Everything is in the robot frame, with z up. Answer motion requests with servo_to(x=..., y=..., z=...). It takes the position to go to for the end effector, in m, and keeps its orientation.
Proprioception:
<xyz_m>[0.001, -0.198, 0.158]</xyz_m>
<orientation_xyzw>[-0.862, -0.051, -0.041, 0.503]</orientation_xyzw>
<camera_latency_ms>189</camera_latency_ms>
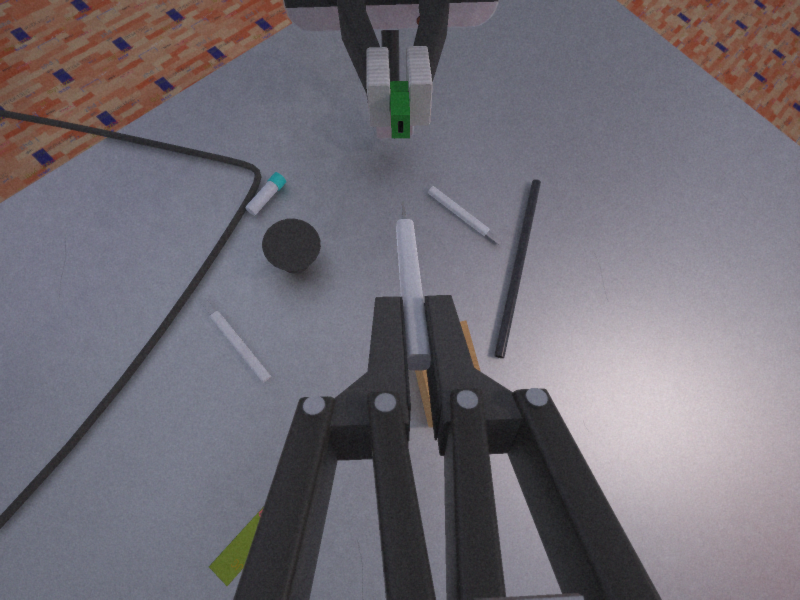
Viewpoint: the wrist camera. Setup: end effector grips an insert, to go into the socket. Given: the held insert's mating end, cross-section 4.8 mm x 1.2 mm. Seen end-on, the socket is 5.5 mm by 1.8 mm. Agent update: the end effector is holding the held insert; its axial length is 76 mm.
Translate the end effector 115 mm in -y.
servo_to(x=0.001, y=-0.313, z=0.158)
